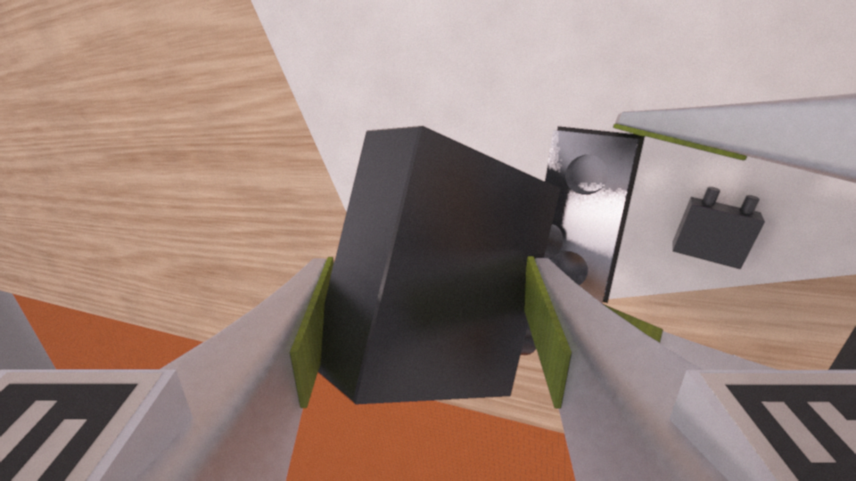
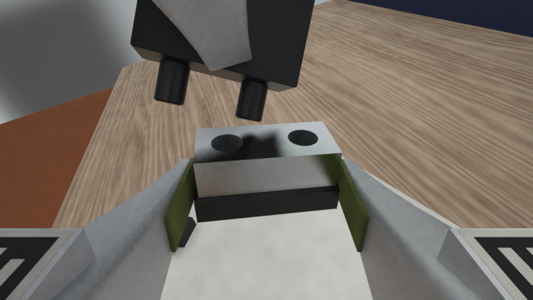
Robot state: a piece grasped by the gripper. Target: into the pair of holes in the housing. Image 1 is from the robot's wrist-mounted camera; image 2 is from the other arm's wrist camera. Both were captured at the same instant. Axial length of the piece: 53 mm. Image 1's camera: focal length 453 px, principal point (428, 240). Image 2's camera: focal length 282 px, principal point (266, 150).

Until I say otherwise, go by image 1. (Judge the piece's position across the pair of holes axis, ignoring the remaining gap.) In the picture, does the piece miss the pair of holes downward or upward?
It misses downward in the picture.
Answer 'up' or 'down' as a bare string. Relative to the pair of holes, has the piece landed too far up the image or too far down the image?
down
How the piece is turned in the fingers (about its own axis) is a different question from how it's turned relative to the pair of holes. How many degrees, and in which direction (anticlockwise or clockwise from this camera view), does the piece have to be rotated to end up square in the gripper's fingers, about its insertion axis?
21°, anticlockwise
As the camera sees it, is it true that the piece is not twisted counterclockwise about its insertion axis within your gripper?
Yes
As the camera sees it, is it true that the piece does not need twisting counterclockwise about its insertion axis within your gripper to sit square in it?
No
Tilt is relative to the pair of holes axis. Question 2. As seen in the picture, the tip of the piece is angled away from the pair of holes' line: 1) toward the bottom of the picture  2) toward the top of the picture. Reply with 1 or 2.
1
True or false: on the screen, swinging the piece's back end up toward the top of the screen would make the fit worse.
True
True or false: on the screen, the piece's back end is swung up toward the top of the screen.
True
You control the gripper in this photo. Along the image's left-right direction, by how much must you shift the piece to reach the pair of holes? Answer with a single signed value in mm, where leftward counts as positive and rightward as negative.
-7.4 mm
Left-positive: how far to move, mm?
-7.4 mm
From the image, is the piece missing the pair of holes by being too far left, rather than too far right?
Yes
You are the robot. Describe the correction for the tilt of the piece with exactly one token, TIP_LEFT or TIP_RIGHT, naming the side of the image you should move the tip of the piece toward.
TIP_LEFT
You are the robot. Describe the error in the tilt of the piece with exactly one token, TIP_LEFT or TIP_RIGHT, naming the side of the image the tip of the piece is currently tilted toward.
TIP_RIGHT
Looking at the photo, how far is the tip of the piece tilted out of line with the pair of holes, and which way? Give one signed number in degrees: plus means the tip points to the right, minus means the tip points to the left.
26°
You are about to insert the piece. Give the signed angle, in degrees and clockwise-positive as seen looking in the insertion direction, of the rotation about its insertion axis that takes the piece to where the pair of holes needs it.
+3°
